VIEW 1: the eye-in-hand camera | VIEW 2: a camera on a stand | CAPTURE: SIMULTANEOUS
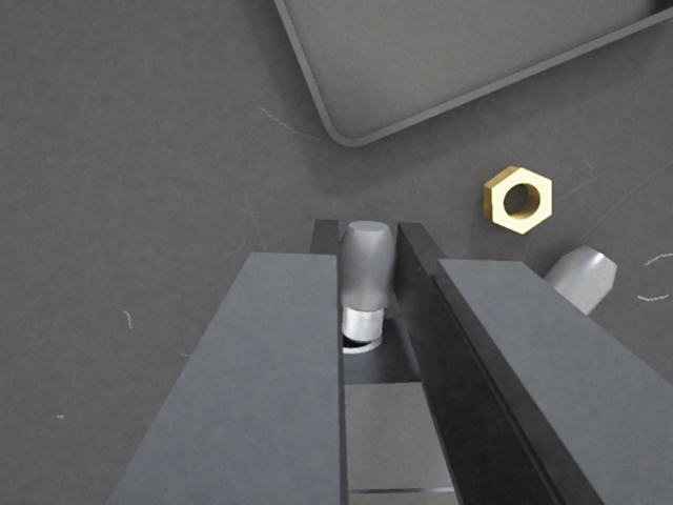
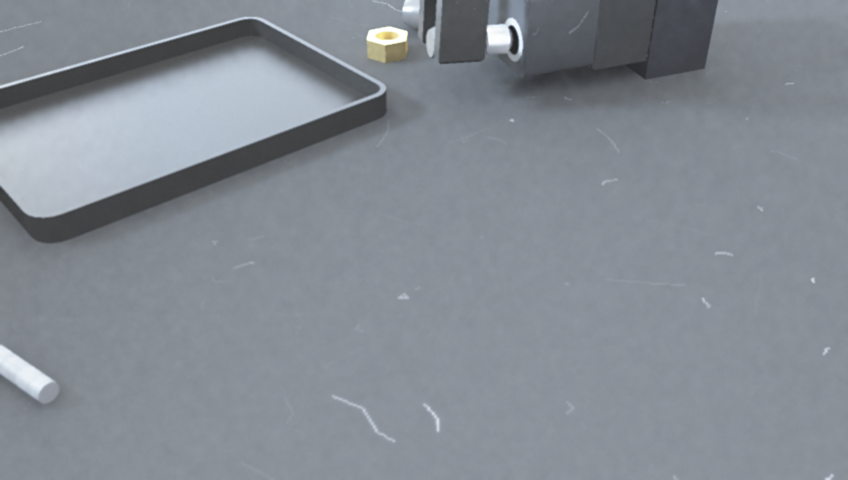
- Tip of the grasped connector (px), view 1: (361, 335)
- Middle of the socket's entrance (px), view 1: (352, 338)
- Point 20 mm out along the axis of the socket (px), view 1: (349, 281)
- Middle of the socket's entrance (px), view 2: (512, 39)
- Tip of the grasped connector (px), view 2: (508, 38)
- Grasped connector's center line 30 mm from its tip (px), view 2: (446, 42)
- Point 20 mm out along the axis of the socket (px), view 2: (473, 46)
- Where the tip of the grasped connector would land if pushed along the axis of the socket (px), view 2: (509, 38)
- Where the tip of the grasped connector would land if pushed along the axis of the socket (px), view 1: (361, 337)

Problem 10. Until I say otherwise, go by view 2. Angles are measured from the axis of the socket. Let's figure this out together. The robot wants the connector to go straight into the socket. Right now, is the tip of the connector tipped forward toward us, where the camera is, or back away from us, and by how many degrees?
Forward toward us, 4 degrees.

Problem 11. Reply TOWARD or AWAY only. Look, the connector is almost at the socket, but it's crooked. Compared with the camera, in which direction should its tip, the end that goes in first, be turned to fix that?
AWAY

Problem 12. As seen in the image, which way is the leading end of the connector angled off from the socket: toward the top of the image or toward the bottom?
bottom

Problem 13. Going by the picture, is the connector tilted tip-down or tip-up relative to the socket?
tip-down

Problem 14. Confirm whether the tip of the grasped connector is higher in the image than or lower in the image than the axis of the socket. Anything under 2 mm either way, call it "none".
none

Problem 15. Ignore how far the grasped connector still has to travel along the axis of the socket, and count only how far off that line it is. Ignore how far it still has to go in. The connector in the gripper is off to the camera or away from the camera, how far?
Away from the camera, 3 mm.

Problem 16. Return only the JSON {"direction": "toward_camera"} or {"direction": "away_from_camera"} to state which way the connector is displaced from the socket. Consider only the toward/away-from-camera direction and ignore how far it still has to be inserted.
{"direction": "away_from_camera"}
